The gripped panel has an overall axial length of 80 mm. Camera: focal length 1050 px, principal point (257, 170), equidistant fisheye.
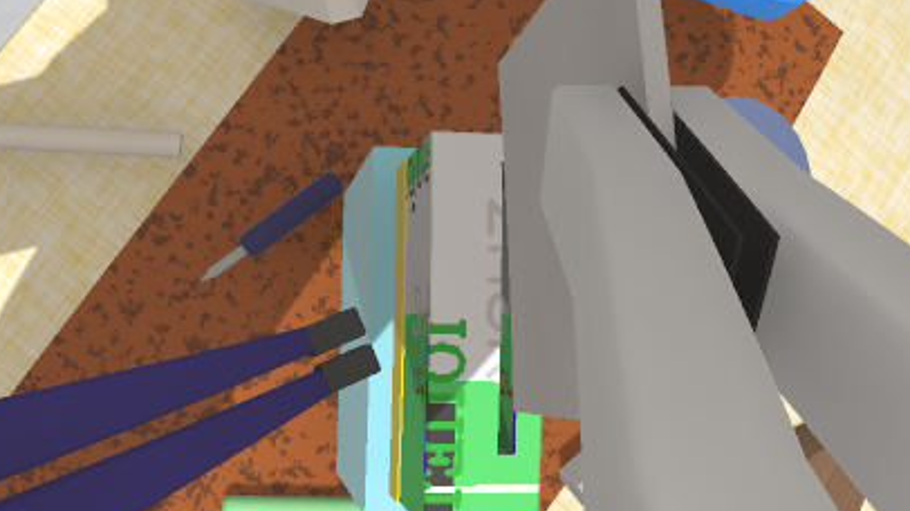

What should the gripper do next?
Twist the gripped panel 2° clockwise, as seen from its rear end. Move the gripped panel 9.4 mm right and 13.3 mm toward the bottom of the picture. Then push it straight in.
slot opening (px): (509, 307)
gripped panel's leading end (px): (515, 234)
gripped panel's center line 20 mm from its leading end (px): (541, 219)
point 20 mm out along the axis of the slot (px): (531, 304)
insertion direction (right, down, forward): [0.00, 0.16, 0.99]
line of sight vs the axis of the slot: 14°
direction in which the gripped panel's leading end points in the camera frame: [0.00, 0.19, 0.98]
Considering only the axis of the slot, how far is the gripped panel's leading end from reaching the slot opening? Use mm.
Can't tell exactly when looking along the axis: about 23 to 50 mm. A look from the side would settle it.
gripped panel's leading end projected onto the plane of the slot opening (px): (470, 252)
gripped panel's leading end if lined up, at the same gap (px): (562, 300)
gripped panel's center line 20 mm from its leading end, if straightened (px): (543, 222)
